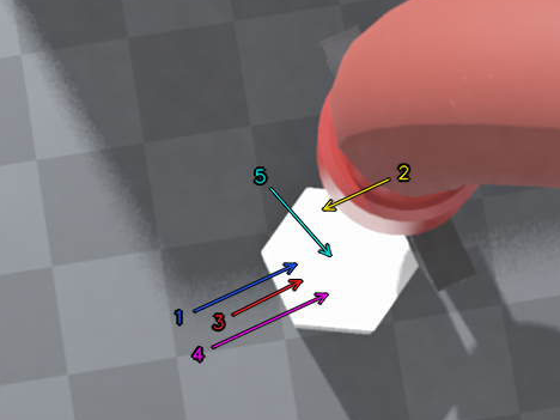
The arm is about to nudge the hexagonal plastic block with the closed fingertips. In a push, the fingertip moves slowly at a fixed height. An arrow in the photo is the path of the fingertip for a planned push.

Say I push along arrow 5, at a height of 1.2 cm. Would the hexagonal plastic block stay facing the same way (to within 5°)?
Yes.
